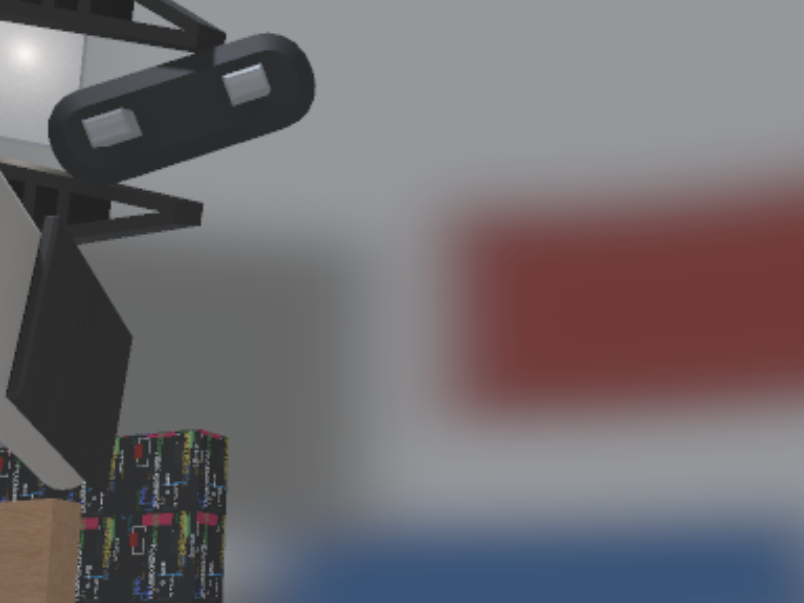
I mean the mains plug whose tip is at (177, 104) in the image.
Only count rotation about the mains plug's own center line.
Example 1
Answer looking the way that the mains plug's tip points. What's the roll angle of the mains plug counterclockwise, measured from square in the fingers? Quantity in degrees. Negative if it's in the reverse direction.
-29

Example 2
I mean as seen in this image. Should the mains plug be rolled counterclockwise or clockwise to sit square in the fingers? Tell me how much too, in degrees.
29° clockwise

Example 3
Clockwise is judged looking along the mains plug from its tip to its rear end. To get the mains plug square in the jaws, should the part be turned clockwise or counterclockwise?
Clockwise

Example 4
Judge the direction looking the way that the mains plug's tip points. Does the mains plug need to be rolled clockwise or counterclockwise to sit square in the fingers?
Counterclockwise
